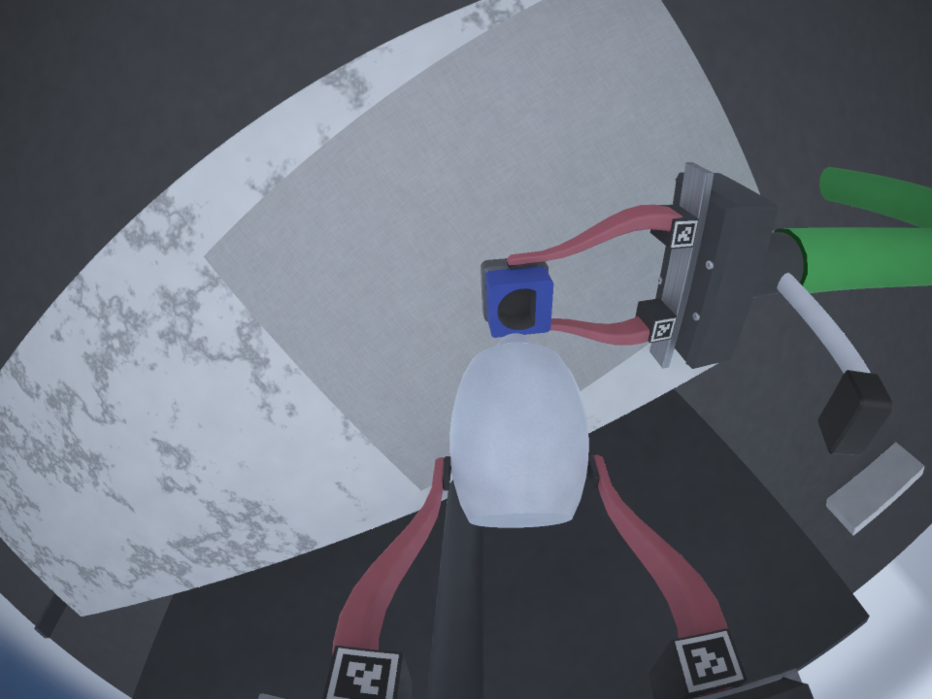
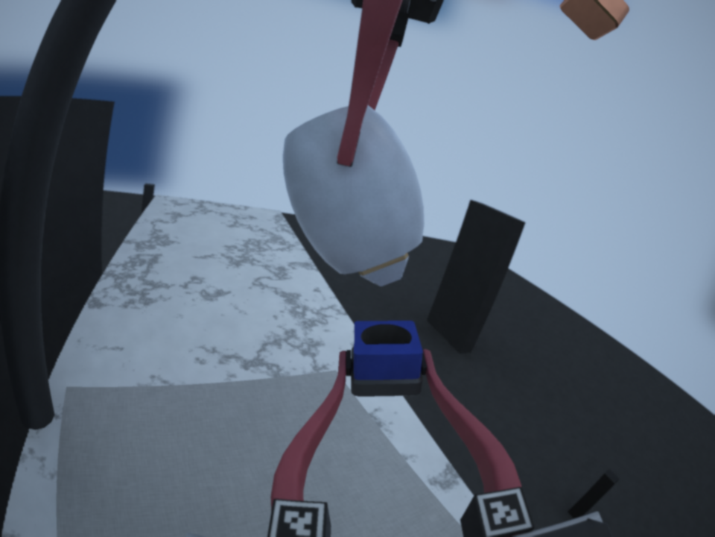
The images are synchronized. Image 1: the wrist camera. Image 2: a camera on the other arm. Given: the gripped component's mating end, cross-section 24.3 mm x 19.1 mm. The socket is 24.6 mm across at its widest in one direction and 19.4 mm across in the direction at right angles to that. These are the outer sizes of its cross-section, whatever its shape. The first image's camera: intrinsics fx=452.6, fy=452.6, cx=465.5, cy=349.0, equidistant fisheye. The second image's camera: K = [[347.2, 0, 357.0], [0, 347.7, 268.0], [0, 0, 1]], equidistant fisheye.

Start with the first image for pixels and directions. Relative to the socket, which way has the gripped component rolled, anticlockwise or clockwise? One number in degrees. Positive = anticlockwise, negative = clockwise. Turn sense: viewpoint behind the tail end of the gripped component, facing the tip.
0
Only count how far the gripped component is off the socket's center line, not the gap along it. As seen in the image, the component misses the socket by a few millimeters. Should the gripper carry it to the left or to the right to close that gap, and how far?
To the right, 7.6 mm
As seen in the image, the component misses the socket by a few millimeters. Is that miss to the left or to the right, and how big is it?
To the left, 7.6 mm
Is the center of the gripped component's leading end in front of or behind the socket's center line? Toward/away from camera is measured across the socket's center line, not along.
In front
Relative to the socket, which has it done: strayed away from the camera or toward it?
toward
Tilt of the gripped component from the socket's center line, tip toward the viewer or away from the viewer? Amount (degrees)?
Toward, 19 degrees
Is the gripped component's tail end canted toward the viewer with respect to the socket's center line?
No
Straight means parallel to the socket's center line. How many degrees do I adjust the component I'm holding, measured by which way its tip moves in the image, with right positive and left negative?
-13°
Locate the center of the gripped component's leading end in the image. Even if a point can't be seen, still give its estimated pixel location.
[514, 340]
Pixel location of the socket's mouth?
[521, 310]
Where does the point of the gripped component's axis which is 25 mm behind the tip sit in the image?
[517, 392]
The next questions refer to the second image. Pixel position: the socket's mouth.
[386, 336]
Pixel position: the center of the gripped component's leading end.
[390, 280]
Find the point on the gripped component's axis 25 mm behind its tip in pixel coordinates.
[370, 231]
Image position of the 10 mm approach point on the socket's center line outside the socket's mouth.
[387, 318]
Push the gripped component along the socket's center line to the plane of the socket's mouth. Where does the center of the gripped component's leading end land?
[388, 327]
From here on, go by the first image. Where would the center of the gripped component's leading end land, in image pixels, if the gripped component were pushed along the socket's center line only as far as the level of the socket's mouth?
[505, 308]
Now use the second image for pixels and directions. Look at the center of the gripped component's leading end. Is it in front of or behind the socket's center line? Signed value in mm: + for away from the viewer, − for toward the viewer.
8.4
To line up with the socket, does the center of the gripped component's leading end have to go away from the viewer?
No
